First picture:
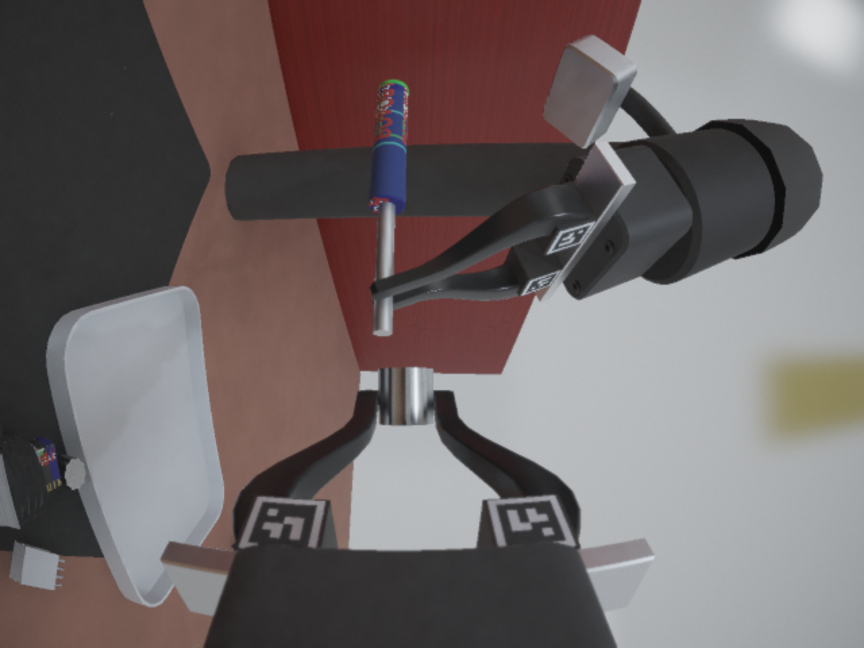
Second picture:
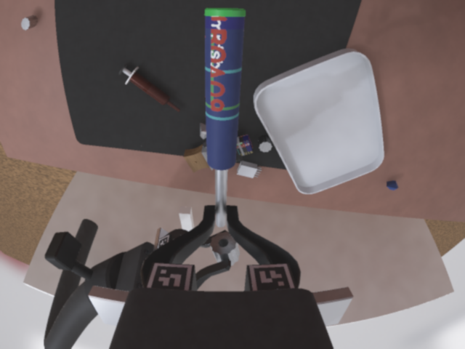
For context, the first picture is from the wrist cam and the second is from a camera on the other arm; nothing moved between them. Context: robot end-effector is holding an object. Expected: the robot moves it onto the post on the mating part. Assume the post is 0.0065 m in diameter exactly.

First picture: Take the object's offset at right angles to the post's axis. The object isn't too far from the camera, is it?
Yes, it is.
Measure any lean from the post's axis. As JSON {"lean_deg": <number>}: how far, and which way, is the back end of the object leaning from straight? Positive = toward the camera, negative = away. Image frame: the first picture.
{"lean_deg": -10}
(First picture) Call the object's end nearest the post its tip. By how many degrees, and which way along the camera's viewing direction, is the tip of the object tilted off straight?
10° toward the camera
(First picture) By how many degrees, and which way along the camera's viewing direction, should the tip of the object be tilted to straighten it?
10° away from the camera
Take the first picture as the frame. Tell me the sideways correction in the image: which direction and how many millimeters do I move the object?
Left, 7.8 mm
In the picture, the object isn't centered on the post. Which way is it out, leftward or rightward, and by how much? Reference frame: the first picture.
Rightward, 7.8 mm
